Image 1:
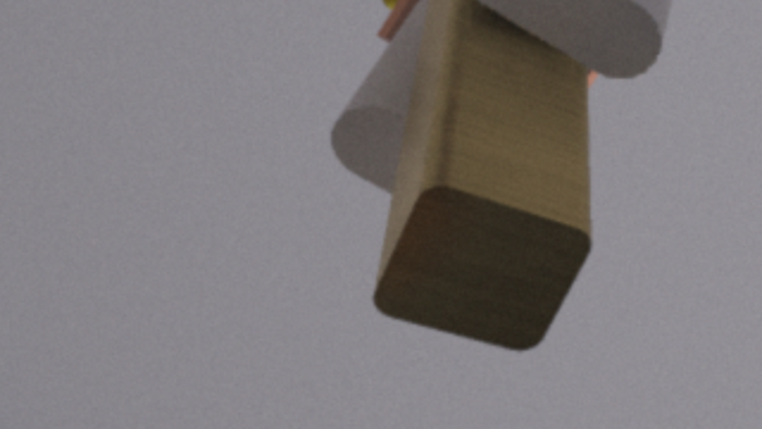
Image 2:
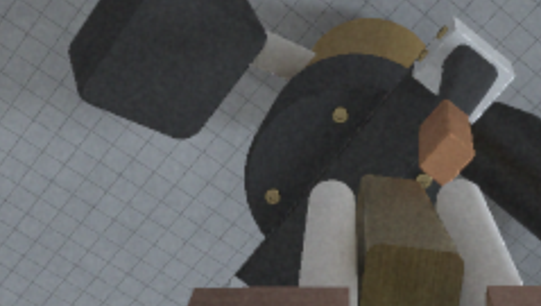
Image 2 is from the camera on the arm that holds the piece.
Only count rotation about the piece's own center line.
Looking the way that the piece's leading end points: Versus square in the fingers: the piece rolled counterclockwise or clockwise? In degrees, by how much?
8 deg clockwise
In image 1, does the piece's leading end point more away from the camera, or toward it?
Toward
